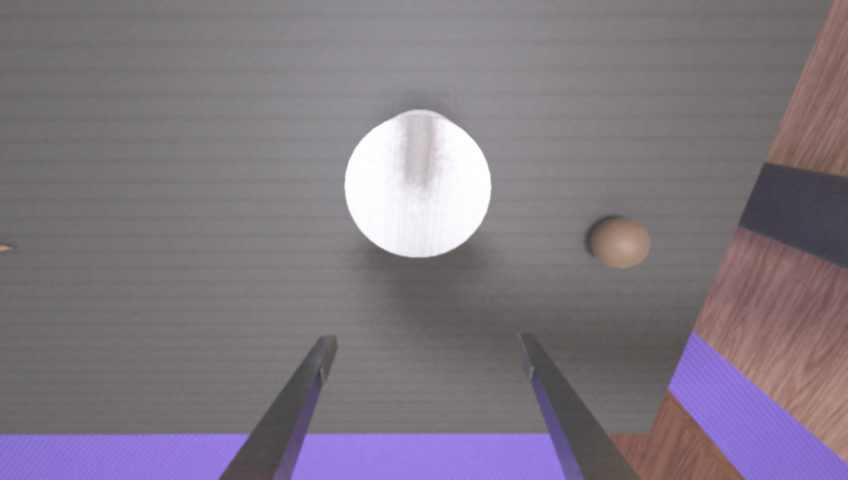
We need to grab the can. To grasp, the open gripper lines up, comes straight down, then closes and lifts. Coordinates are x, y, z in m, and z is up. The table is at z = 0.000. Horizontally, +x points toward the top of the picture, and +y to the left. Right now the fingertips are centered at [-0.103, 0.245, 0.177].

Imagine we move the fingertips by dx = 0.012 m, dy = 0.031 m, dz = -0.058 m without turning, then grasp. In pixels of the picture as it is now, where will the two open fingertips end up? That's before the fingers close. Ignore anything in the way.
[303, 244] and [429, 243]

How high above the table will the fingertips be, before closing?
0.119 m

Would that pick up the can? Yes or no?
No
